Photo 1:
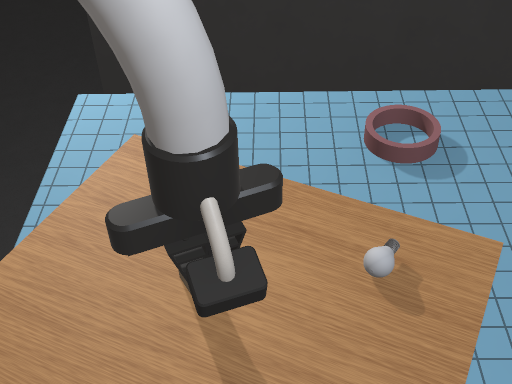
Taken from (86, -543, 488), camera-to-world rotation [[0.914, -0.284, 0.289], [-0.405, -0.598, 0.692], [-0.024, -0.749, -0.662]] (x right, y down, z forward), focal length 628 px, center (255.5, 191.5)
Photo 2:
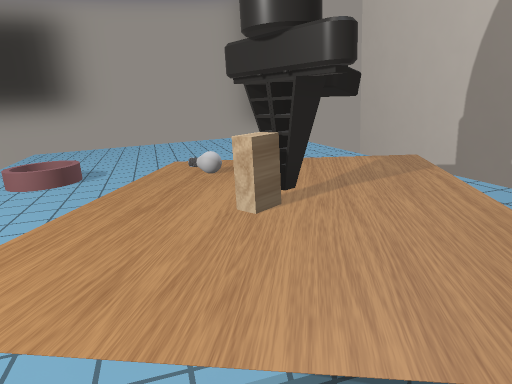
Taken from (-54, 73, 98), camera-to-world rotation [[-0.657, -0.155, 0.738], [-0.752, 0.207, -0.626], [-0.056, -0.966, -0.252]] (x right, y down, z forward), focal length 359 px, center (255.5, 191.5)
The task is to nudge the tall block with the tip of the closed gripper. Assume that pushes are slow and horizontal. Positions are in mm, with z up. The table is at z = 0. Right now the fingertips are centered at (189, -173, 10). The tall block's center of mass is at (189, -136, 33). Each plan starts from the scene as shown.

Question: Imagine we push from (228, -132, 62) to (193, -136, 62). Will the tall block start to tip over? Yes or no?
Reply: Yes

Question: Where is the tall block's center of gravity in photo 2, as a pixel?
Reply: (257, 171)

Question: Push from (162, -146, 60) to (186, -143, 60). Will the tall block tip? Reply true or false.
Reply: true

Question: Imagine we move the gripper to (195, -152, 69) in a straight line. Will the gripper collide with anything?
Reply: Yes.

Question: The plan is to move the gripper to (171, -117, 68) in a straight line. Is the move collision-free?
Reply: No.

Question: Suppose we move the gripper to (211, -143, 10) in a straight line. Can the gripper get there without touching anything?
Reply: No.
